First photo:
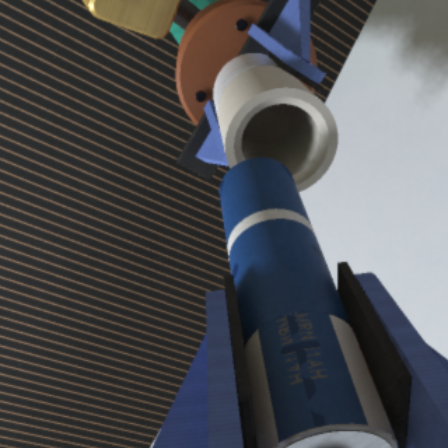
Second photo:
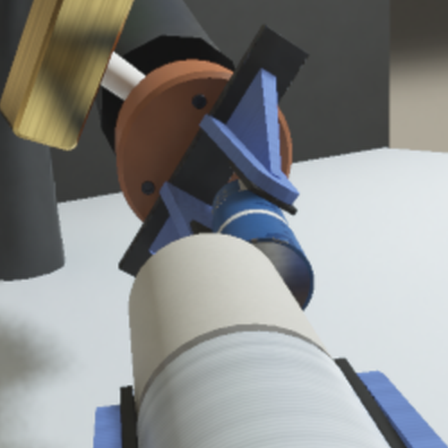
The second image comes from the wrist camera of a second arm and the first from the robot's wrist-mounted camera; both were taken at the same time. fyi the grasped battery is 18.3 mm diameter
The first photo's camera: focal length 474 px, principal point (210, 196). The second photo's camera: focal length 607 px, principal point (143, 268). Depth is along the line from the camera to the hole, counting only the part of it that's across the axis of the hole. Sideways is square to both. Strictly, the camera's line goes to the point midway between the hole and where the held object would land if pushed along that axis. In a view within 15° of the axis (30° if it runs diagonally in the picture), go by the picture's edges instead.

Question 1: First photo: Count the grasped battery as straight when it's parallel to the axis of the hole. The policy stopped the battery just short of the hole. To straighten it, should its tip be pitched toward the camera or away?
Its tip should be pitched away from the camera.

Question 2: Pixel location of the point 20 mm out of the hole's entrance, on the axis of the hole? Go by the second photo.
(191, 262)

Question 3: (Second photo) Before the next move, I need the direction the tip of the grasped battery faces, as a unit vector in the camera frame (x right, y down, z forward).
[-0.10, 0.31, -0.95]

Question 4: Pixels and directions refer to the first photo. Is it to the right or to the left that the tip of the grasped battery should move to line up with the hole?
Right

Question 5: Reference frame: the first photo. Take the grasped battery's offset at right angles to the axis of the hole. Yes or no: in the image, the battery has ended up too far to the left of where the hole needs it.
Yes

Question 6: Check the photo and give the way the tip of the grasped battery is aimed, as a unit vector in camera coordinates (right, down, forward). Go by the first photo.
[-0.07, -0.57, 0.82]

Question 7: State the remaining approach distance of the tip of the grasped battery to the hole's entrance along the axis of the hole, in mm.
4.3 mm

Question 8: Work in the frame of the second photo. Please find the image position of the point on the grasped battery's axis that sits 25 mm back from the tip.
(254, 248)

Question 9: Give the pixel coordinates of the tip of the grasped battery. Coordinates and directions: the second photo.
(264, 285)

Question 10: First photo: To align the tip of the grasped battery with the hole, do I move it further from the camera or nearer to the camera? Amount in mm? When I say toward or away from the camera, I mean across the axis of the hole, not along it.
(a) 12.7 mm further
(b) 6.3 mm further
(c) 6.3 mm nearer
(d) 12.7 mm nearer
c

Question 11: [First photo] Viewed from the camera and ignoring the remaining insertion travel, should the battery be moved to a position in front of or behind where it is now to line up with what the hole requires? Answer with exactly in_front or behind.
in_front

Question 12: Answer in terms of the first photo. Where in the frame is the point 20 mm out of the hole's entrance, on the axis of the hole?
(299, 175)

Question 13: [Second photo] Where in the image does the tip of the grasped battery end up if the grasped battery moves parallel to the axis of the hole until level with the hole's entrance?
(270, 295)

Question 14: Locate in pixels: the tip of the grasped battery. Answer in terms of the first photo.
(256, 189)

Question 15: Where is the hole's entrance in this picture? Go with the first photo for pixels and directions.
(281, 144)

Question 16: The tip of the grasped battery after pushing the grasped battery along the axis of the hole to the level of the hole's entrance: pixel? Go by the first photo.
(254, 182)

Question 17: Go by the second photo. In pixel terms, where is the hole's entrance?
(205, 306)

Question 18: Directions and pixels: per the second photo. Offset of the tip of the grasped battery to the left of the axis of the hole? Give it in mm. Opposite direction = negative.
-11.2

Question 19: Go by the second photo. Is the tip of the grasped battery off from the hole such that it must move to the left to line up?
Yes
